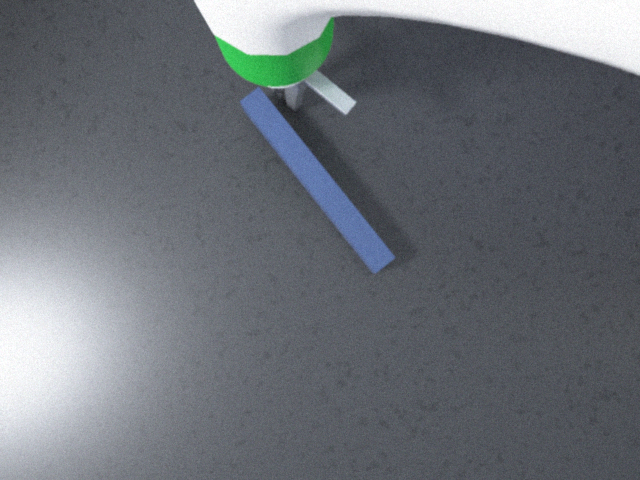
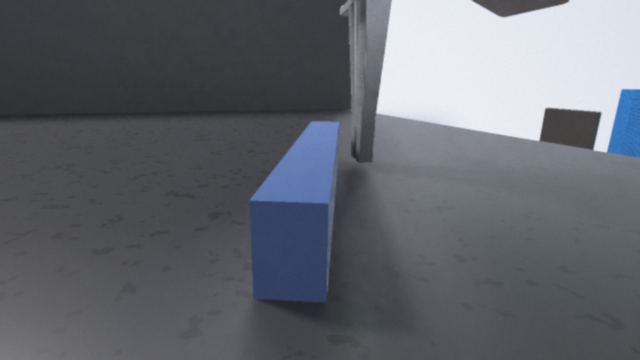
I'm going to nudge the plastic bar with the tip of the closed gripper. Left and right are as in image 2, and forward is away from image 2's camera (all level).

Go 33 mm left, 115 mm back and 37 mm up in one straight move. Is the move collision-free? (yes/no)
no
